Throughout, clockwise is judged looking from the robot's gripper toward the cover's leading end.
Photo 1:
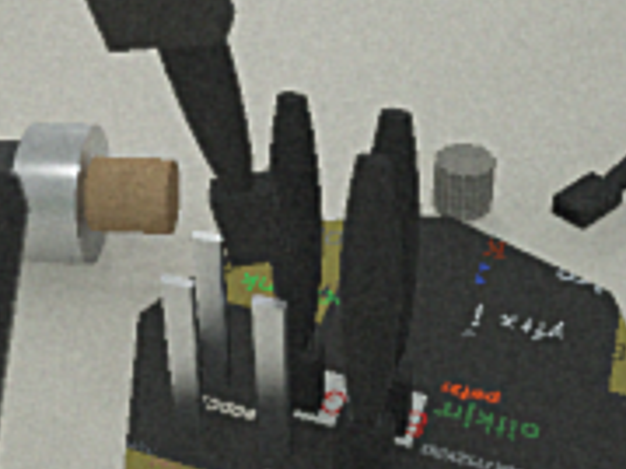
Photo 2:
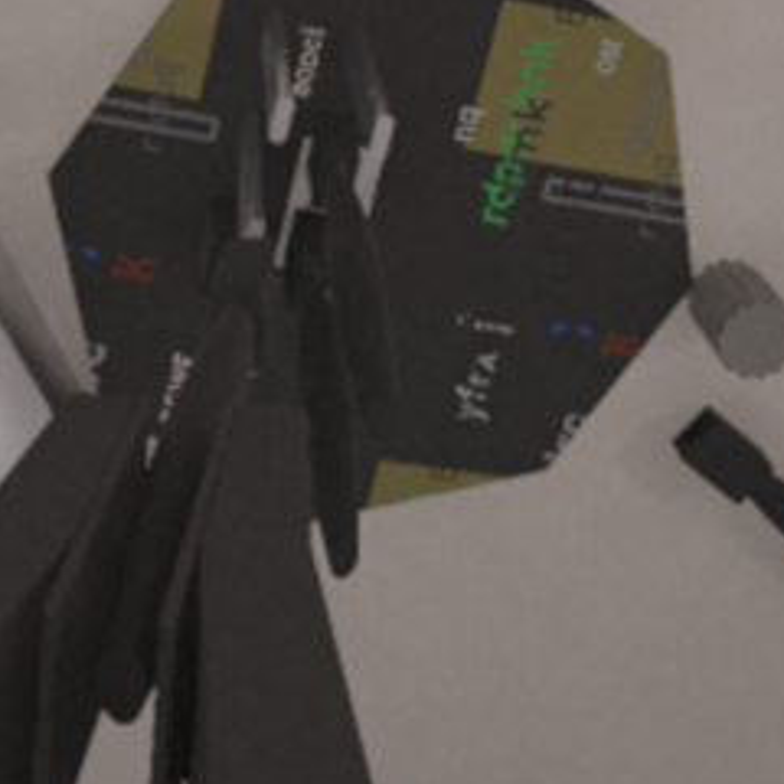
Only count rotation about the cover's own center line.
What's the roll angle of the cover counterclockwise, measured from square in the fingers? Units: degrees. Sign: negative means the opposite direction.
9

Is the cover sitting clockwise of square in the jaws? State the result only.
No
